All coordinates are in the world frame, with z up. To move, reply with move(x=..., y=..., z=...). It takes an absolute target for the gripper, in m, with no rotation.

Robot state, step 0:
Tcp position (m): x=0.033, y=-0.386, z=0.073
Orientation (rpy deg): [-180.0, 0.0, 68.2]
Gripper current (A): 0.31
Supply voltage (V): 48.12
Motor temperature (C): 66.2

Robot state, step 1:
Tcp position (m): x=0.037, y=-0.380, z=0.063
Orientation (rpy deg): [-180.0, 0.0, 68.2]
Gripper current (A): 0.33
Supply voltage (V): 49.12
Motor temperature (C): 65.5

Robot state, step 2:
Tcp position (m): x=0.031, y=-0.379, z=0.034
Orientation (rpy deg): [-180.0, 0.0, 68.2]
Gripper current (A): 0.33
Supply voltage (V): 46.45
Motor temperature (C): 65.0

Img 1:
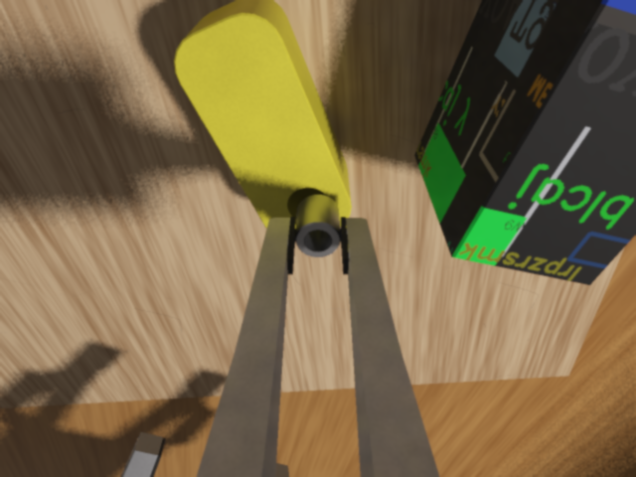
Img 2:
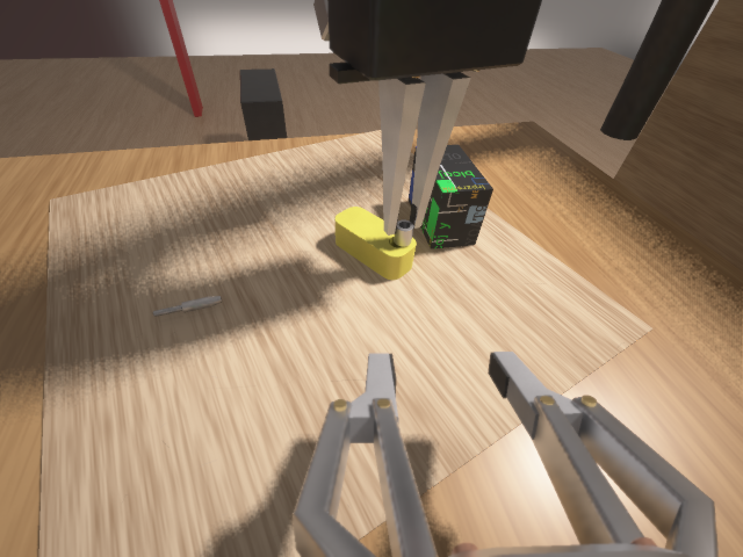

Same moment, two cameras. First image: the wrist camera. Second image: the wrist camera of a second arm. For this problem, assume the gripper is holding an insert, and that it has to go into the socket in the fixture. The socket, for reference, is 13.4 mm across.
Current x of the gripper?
0.031 m
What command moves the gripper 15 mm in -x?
move(x=0.016, y=-0.379, z=0.034)
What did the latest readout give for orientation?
[-180.0, 0.0, 68.2]
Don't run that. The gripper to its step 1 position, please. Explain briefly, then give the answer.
Now at x=0.031, y=-0.379, z=0.034
Move by x=0.006, y=-0.001, z=0.029
x: 0.031 + 0.006 = 0.037
y: -0.379 - 0.001 = -0.380
z: 0.034 + 0.029 = 0.063
Answer: move(x=0.037, y=-0.380, z=0.063)
